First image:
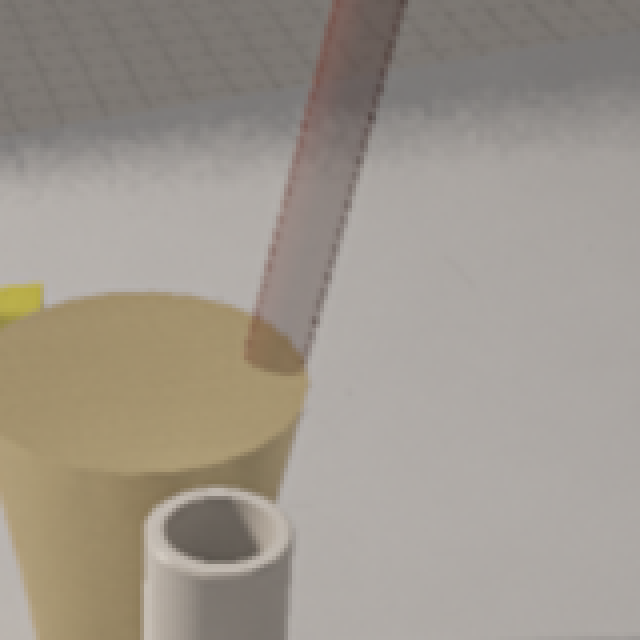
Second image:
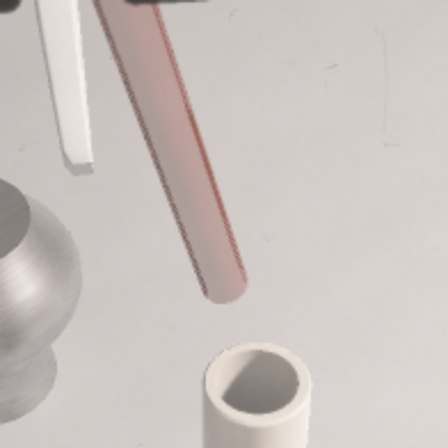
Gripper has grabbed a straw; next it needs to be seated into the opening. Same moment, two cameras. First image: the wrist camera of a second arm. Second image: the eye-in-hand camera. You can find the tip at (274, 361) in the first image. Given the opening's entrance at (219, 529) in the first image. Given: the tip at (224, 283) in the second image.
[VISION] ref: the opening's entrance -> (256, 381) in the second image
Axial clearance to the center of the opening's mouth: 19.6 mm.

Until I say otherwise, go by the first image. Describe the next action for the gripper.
Tilt the straw's top 11° left and 10° closer to the camera, pivoting on its tip. Move the straw 4.5 mm left. Then push it straight in.
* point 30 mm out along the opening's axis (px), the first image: (228, 260)
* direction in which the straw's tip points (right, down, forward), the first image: [-0.18, 0.86, 0.48]
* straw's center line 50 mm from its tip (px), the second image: (131, 19)
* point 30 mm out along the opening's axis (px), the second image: (263, 226)
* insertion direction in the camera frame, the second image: [0.10, 0.63, 0.77]
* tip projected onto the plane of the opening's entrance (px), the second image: (223, 381)
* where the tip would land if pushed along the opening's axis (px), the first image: (265, 531)
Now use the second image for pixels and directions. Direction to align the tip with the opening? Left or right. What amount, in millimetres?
right, 4.5 mm
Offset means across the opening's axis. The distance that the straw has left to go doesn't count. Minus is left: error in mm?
-4.5 mm
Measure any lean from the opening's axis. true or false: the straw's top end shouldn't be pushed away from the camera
false
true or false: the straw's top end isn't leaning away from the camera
true
